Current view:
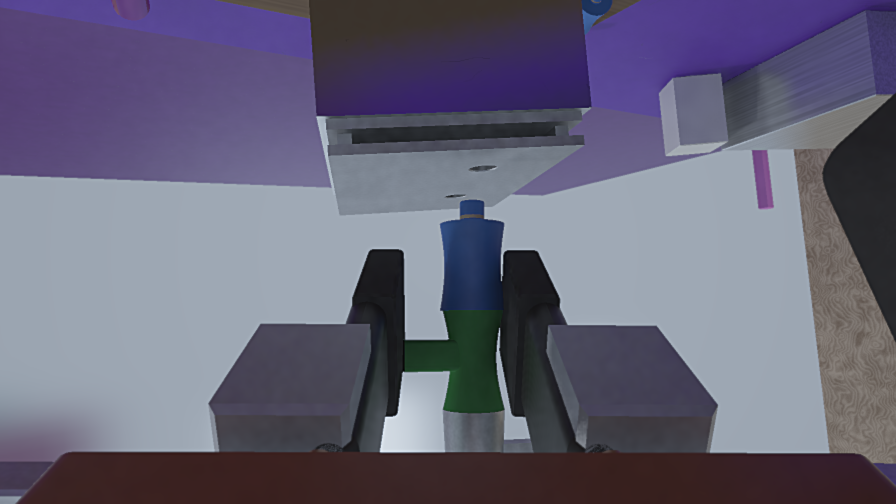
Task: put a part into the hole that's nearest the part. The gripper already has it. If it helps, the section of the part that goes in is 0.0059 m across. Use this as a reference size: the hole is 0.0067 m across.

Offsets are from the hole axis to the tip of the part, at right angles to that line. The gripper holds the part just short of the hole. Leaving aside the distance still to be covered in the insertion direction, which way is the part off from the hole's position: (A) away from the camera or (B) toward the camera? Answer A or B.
B

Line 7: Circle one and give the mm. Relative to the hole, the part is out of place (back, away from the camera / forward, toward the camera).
Forward, toward the camera, 3.4 mm

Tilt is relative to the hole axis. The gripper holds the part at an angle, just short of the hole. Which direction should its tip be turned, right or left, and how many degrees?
Left, 4.1 degrees

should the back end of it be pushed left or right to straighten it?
right

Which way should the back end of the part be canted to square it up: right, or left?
It should be canted right.

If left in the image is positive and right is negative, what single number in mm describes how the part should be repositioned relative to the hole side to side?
-3.3 mm

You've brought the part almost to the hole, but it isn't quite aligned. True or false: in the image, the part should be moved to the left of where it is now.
False

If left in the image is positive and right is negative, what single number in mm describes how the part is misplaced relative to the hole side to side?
+3.3 mm

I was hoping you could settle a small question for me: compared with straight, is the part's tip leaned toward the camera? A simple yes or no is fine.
No

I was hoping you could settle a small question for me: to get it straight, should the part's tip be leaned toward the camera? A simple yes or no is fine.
Yes

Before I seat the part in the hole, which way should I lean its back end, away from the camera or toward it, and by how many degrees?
Away from the camera, by 3.2 degrees.
